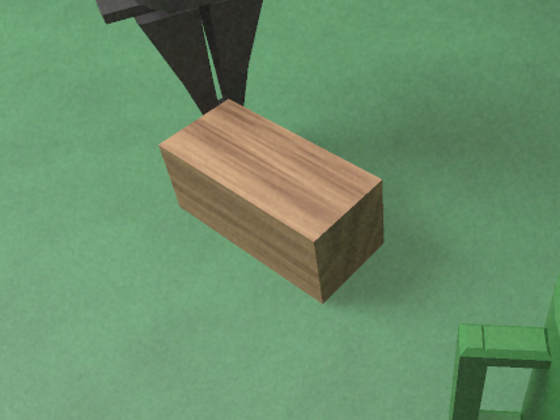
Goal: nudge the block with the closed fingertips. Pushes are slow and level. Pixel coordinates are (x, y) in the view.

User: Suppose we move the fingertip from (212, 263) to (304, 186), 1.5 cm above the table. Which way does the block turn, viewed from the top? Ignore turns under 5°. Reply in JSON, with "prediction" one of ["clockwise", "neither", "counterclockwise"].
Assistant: {"prediction": "counterclockwise"}
